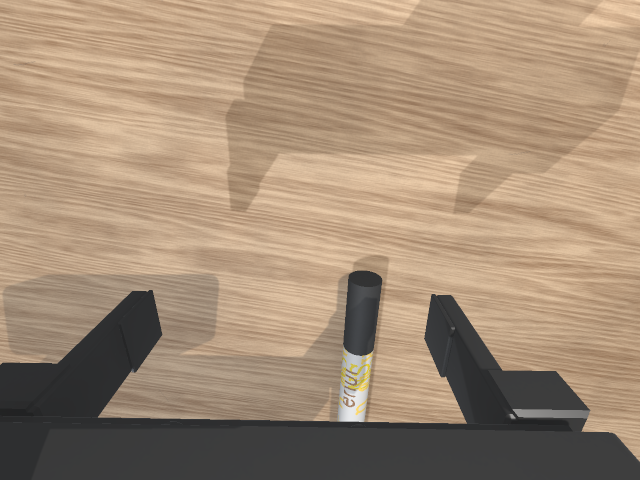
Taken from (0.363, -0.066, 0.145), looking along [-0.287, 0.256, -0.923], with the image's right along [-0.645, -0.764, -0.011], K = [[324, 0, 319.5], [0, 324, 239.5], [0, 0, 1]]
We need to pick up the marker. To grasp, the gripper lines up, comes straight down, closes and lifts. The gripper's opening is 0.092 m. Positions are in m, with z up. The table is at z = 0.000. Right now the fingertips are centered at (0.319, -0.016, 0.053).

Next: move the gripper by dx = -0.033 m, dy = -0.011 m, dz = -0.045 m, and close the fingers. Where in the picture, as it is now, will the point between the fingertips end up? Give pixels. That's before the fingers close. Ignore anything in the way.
(361, 291)

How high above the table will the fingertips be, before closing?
0.008 m

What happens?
It's held firmly, and lifts cleanly.
